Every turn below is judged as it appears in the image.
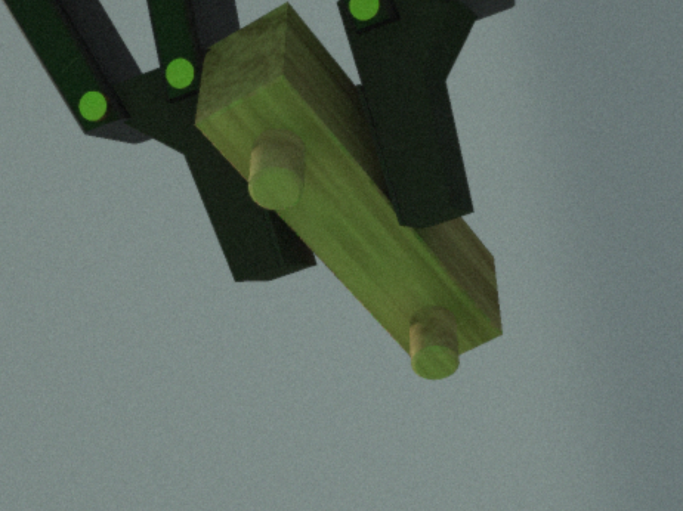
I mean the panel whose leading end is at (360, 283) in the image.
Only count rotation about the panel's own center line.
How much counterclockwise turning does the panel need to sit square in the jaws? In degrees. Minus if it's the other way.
-10

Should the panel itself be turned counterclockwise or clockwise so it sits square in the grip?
clockwise
